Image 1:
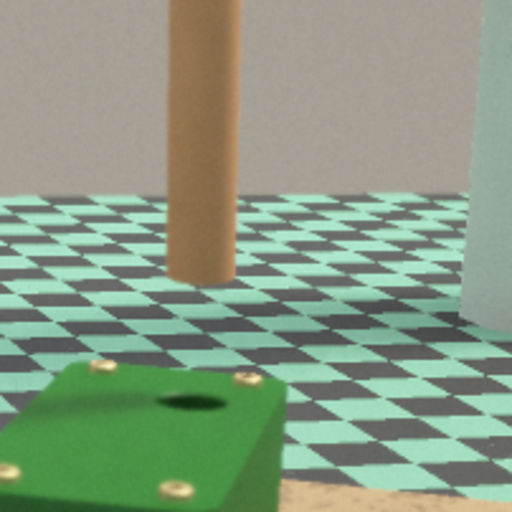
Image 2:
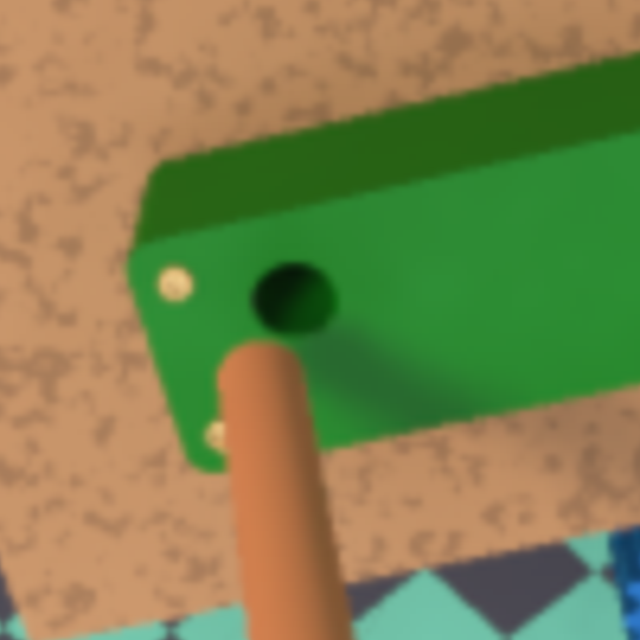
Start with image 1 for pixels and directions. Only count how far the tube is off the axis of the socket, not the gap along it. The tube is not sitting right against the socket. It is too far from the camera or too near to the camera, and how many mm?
Too far from the camera, by 3 mm.

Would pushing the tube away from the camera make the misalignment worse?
Yes

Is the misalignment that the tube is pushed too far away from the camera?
Yes

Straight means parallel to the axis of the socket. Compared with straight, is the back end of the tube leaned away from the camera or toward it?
Toward the camera

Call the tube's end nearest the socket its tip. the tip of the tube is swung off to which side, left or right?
right
